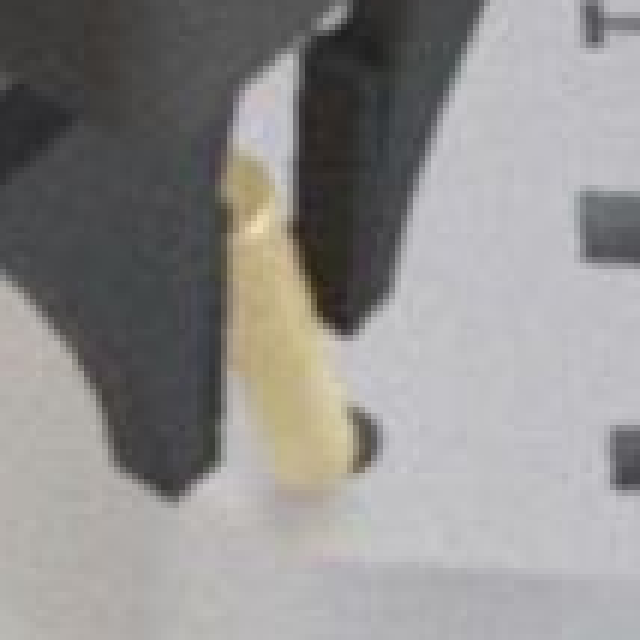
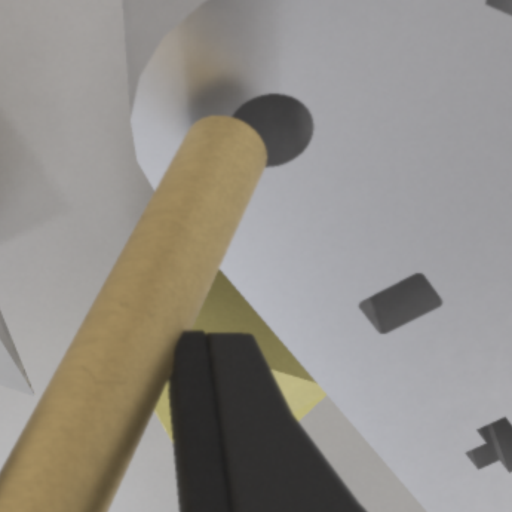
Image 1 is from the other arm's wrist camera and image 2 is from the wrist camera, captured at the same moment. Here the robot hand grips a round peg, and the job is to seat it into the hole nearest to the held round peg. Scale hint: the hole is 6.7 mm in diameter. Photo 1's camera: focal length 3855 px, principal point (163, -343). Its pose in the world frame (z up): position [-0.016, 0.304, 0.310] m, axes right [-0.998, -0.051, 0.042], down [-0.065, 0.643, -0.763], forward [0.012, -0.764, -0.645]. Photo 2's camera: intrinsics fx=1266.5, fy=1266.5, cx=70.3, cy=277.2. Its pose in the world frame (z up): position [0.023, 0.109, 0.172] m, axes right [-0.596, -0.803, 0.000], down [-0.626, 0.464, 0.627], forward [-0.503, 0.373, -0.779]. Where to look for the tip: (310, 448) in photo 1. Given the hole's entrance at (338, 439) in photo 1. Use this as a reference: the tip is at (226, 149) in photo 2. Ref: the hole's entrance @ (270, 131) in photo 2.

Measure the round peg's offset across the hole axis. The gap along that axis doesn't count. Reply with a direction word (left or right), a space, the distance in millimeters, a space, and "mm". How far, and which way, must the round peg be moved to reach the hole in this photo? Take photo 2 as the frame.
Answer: right 4 mm
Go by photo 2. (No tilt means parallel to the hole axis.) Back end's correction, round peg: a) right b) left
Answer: a
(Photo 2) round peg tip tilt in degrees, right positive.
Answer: 21.3
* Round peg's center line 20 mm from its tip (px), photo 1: (273, 345)
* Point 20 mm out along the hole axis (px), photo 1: (358, 254)
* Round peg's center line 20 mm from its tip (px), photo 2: (140, 319)
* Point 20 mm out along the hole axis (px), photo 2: (307, 295)
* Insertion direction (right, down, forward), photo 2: [0.00, -0.63, 0.78]
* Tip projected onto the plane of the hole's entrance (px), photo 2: (223, 132)
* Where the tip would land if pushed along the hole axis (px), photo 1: (307, 470)
